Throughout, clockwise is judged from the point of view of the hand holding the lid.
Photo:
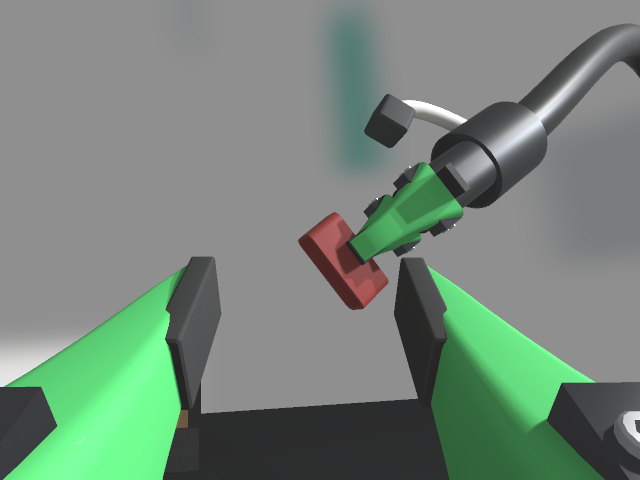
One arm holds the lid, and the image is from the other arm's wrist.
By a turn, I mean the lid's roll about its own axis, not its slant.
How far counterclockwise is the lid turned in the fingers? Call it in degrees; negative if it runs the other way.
9
